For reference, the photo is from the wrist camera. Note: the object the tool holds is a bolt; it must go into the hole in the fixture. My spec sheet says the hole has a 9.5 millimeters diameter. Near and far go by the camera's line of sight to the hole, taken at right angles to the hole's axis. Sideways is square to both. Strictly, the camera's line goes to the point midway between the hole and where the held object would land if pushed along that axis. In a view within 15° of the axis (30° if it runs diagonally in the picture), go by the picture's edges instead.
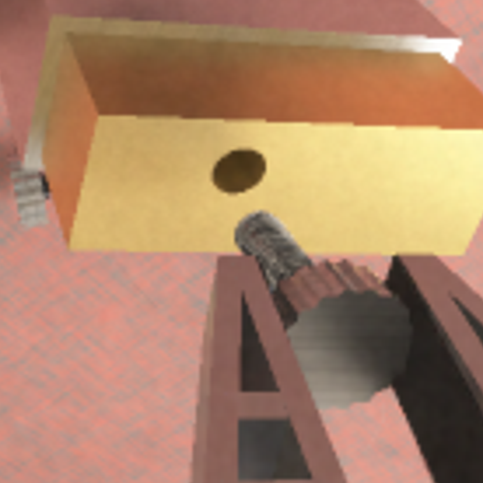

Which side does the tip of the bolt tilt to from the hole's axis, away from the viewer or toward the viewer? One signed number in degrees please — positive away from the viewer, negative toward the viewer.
9
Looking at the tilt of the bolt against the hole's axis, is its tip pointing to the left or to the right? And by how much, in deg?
Left, 5 degrees
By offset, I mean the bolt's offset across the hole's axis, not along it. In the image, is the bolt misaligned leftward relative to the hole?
Yes
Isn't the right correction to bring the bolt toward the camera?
Yes
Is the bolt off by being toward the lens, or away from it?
Away from the lens, 3.4 mm.
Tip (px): (256,231)
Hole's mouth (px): (239,171)
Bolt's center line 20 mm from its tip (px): (312,305)
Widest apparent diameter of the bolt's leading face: 48 px
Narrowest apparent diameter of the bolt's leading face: 39 px
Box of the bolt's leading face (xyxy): [233, 210, 279, 251]
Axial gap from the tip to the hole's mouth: 10.2 mm
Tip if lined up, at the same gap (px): (261,211)
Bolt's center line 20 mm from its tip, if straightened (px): (308,325)
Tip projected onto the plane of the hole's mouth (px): (234,190)
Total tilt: 10 degrees
